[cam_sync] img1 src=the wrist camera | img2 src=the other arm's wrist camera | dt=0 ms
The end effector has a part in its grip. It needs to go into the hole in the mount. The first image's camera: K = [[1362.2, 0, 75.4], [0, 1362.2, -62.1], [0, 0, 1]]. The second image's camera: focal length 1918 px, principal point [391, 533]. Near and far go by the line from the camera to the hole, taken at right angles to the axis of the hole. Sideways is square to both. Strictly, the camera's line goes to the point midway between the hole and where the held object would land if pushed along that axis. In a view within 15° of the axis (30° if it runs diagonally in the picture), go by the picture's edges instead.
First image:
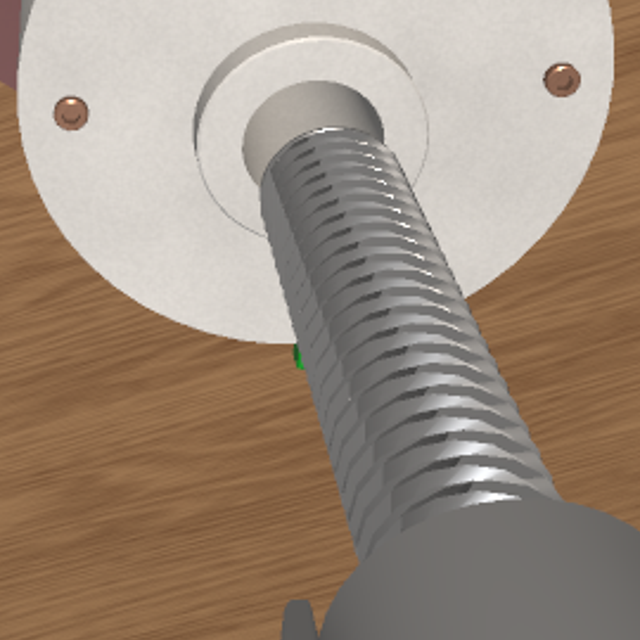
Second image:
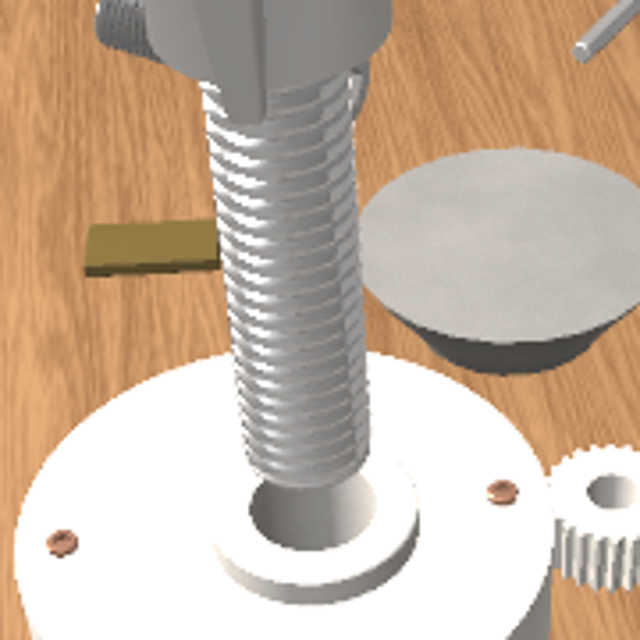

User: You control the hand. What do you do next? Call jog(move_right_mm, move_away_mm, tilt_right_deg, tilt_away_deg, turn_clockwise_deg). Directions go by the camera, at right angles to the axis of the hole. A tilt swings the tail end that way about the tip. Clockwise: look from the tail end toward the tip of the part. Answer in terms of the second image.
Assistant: jog(0.0, -0.1, 0, 0, 0)
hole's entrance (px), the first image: [313, 144]
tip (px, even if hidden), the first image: [330, 188]
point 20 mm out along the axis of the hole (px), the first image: [341, 220]
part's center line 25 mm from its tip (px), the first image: [371, 298]
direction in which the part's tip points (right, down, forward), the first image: [-0.02, -0.34, 0.94]
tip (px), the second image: [308, 449]
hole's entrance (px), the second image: [313, 505]
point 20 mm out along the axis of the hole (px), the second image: [304, 411]
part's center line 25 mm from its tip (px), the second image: [297, 322]
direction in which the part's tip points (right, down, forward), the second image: [0.03, 0.70, 0.72]
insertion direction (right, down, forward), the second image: [0.03, 0.70, 0.72]
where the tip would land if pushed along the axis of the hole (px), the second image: [313, 504]
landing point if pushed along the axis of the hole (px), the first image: [314, 144]
